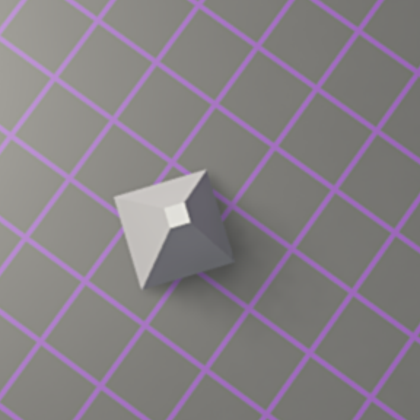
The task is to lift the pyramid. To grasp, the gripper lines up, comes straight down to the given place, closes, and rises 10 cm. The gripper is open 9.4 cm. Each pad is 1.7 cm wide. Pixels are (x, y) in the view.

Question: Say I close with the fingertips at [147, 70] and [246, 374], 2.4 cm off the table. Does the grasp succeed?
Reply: Yes
